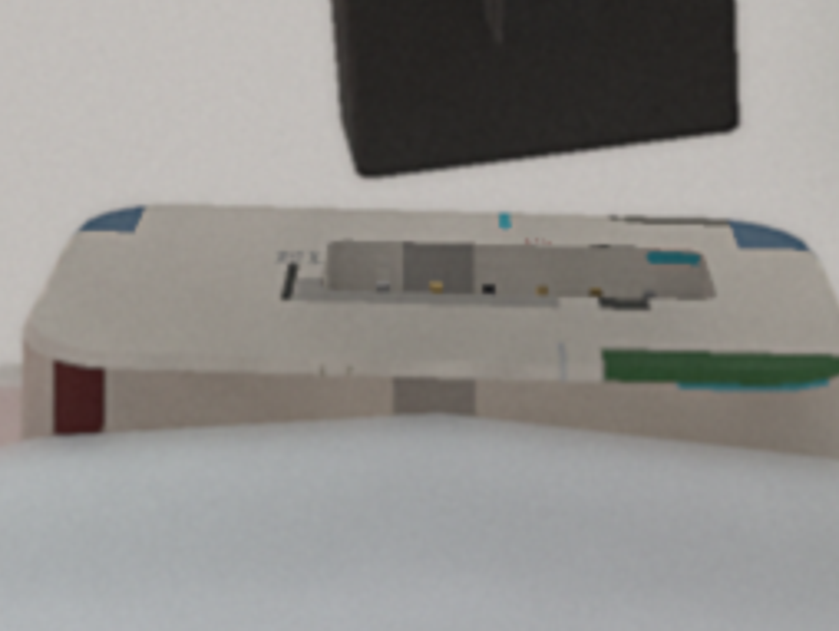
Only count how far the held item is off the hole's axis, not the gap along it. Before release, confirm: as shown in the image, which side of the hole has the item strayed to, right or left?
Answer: Right
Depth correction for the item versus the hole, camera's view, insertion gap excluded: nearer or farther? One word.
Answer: farther
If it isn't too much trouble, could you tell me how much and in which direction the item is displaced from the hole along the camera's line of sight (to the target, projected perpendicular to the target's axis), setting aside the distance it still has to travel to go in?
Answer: 2.0 mm toward the camera
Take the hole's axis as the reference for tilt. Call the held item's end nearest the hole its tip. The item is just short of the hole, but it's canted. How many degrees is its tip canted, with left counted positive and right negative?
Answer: -5°
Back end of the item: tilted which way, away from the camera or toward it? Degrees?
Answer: Toward the camera, 11°
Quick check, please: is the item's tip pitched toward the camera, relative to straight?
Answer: No
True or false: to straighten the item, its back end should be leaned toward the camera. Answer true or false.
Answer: false
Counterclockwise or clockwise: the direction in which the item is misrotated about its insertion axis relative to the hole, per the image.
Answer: counterclockwise
